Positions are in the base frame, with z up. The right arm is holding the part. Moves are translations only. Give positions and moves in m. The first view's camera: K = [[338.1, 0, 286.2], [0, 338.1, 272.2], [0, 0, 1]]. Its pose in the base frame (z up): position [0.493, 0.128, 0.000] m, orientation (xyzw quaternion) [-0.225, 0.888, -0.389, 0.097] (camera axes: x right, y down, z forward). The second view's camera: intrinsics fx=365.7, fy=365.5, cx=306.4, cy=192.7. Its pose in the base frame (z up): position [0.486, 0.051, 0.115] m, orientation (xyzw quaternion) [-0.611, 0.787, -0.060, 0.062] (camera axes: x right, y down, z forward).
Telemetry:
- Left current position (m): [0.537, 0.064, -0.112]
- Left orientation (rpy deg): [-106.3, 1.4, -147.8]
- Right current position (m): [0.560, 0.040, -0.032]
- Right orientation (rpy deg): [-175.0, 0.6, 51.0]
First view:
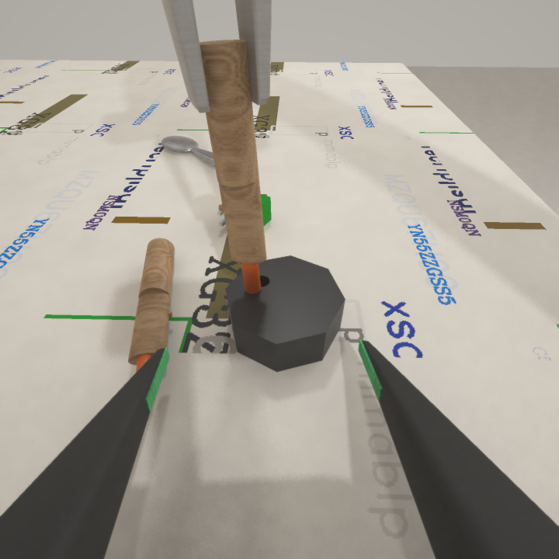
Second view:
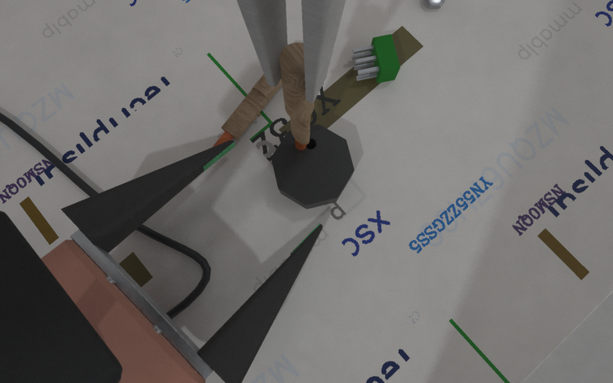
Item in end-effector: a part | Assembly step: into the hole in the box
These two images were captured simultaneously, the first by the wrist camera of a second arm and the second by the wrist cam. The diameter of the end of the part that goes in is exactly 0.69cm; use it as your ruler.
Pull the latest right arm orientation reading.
[-175.0, 0.6, 51.0]
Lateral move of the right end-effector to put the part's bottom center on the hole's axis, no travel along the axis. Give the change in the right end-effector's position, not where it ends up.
[0.000, -0.006, 0.000]
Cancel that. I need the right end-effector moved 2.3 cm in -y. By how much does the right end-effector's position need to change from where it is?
[0.000, -0.023, 0.000]
